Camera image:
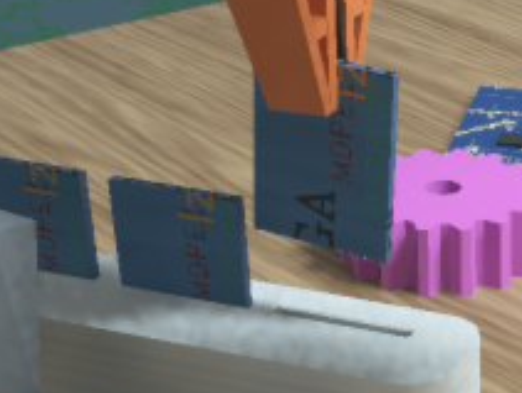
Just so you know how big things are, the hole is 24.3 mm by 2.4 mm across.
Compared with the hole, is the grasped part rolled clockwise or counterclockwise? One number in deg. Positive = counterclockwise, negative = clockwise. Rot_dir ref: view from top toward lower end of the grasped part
-1.3
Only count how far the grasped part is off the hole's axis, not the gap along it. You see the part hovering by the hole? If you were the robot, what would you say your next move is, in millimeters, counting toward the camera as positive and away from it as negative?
+3.4 mm
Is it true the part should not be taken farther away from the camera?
Yes
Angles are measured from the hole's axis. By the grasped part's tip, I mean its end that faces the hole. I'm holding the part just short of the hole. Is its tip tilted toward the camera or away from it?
Away from the camera.
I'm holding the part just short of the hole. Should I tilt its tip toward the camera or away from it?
Toward the camera.
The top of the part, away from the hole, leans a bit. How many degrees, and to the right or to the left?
4.1° to the right
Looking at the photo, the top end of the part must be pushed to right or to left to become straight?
left
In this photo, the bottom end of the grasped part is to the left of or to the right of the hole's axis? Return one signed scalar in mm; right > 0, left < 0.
-2.8
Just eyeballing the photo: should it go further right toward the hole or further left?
It should go further right.
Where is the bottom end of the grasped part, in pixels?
(321, 244)
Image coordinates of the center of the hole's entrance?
(343, 320)
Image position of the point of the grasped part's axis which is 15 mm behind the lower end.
(323, 159)
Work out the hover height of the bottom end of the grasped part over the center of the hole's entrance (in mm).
12.6
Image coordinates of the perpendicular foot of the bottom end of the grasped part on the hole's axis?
(339, 252)
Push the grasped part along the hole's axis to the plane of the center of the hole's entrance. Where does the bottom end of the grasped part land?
(326, 312)
